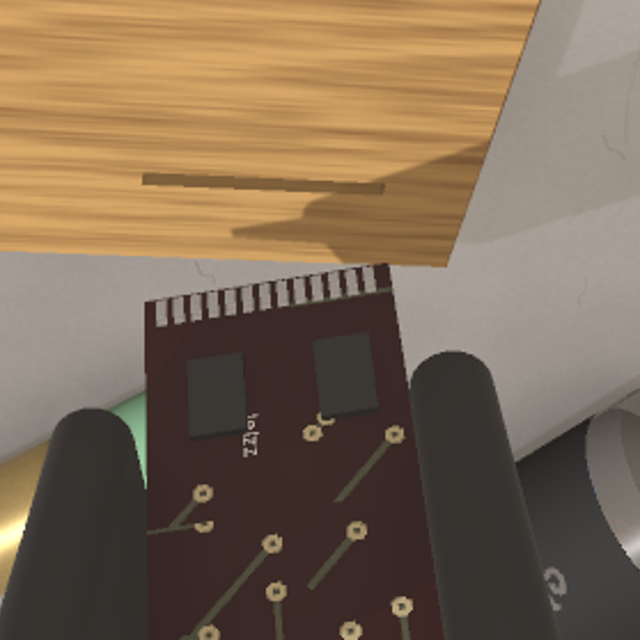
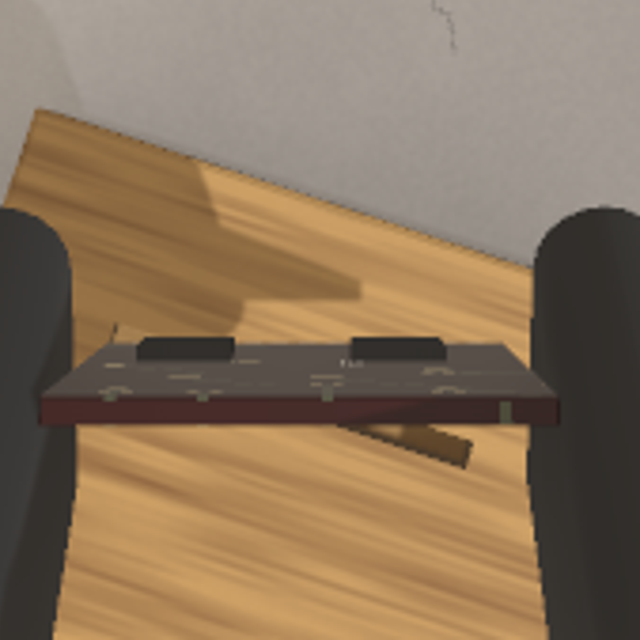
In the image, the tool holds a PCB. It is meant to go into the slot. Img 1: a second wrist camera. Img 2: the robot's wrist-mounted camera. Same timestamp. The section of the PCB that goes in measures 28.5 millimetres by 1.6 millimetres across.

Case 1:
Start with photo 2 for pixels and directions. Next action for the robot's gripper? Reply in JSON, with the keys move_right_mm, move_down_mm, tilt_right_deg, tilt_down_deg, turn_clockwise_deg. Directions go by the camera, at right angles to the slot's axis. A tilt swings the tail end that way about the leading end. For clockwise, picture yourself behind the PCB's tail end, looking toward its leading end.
{"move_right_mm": -1.2, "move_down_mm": 4.0, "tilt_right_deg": 0, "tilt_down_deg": 0, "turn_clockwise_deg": 18}

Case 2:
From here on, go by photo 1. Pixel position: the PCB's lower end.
(266, 285)

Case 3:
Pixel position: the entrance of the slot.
(264, 184)

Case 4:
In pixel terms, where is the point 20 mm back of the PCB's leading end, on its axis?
(279, 434)

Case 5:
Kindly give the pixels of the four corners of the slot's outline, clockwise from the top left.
(143, 172), (386, 183), (382, 195), (141, 185)

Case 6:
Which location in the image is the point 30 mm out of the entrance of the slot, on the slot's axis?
(283, 396)

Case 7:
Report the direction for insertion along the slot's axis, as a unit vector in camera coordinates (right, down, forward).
[-0.08, -0.70, 0.71]

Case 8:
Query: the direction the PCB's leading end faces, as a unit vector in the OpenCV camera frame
[-0.08, -0.70, 0.71]

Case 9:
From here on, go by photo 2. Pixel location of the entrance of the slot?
(289, 395)

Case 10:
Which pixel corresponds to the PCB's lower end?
(304, 353)

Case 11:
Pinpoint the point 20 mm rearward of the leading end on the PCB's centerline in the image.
(302, 375)

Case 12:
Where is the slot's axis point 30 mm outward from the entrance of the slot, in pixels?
(283, 436)

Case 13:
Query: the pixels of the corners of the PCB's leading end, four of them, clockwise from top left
(108, 341), (500, 341), (501, 364), (108, 364)

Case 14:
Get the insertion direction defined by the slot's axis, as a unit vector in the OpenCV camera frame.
[0.00, 0.18, 0.98]

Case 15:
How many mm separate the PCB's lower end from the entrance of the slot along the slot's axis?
11.9 mm

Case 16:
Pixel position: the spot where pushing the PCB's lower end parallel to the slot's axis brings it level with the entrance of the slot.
(305, 342)

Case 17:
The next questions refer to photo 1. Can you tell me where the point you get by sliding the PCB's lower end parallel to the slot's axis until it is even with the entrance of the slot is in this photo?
(260, 207)
